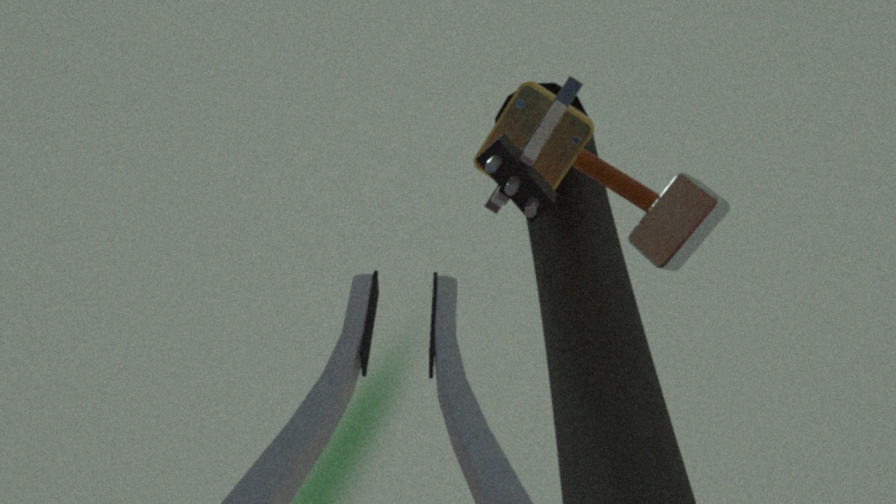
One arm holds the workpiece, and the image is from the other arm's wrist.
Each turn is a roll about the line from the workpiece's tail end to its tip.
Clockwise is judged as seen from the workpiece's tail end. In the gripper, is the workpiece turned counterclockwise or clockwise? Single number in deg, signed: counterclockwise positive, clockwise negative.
16
